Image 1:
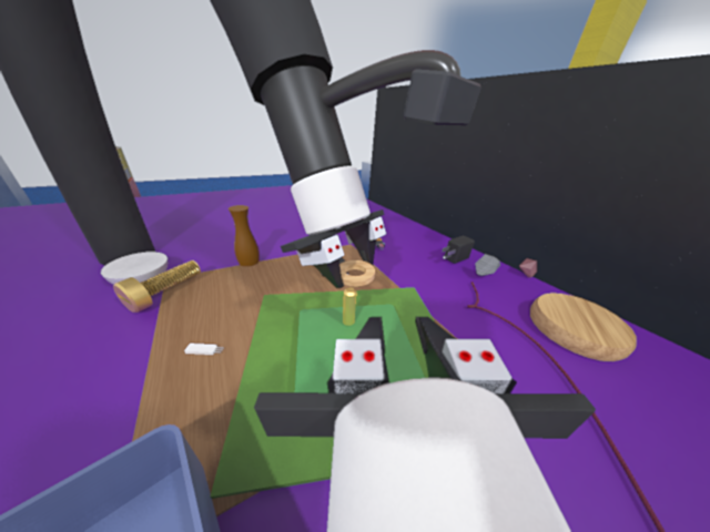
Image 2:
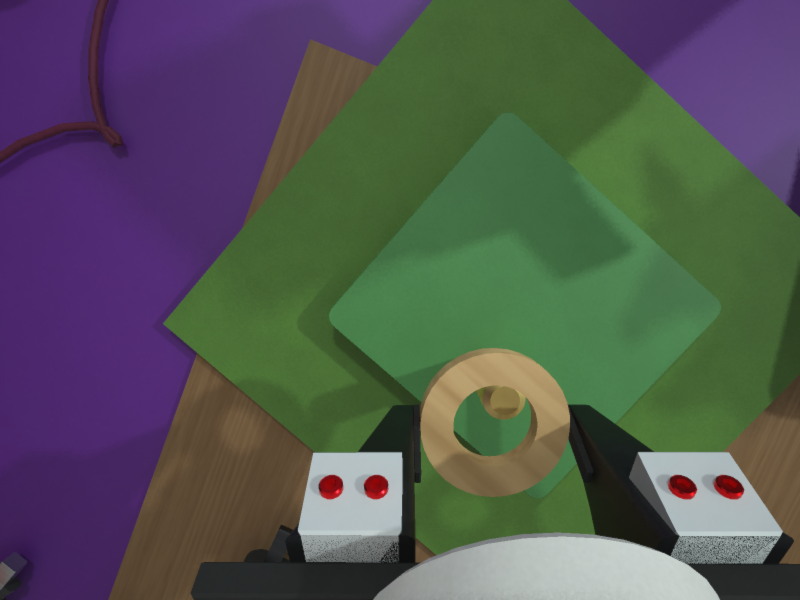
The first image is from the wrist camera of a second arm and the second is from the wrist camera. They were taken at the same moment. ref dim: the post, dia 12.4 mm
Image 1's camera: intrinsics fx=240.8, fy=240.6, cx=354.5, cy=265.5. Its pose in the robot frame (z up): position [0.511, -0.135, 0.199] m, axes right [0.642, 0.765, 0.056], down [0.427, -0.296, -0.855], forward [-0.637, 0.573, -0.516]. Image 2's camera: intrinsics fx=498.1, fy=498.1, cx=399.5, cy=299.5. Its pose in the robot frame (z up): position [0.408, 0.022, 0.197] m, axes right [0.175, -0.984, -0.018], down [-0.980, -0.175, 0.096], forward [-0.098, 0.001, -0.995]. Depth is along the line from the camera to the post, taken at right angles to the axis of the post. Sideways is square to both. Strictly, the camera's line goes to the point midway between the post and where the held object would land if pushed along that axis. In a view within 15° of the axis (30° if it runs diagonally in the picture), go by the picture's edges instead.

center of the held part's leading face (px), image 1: (355, 275)
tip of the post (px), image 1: (350, 290)
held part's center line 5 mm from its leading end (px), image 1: (355, 270)
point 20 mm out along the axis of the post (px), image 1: (351, 272)
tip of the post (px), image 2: (505, 400)
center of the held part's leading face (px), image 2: (490, 417)
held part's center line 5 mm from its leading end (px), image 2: (494, 425)
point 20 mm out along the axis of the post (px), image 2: (521, 425)
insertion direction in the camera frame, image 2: [0.02, -0.10, 1.00]
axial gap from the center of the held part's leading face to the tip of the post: 14.2 mm
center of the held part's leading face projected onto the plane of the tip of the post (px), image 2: (482, 401)
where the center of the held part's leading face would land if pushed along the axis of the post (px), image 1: (354, 287)
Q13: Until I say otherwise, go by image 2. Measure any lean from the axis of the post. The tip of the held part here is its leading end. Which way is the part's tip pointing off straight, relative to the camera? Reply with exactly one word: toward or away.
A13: toward
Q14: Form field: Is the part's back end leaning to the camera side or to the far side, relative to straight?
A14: The back end leans 2° to the far side.
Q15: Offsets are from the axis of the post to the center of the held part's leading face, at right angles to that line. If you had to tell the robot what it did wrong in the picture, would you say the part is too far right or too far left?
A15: I'd say it's too far left.
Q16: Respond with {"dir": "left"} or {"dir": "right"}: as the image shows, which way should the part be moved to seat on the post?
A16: {"dir": "right"}
